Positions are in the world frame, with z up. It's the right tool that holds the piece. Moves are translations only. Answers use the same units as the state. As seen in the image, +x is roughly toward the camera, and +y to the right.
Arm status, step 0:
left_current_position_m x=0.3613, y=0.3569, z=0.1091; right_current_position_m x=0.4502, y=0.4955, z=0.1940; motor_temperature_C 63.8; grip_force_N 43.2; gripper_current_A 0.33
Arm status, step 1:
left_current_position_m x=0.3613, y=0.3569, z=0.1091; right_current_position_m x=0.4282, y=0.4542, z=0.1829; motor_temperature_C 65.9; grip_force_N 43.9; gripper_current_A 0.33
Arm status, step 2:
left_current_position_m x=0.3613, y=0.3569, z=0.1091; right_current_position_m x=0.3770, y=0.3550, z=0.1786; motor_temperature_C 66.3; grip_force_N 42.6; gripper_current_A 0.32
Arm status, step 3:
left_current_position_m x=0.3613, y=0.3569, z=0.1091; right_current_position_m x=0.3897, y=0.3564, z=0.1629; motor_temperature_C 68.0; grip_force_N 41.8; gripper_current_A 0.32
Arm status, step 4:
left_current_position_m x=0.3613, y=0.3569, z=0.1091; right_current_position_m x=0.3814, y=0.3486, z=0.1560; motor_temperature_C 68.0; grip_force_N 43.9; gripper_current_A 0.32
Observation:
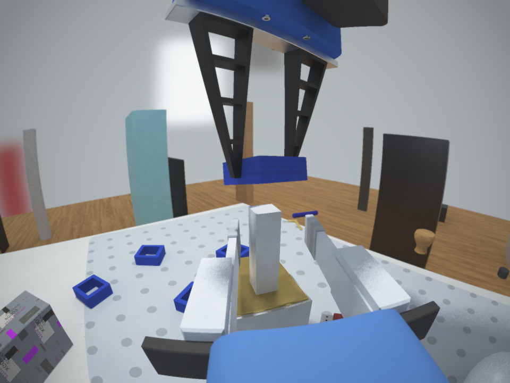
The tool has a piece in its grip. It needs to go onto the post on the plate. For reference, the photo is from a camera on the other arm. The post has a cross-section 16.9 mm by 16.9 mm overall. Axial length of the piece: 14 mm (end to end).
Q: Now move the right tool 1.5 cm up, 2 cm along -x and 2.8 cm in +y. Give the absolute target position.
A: x=0.3614, y=0.3766, z=0.1710

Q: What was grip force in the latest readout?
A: 43.9 N
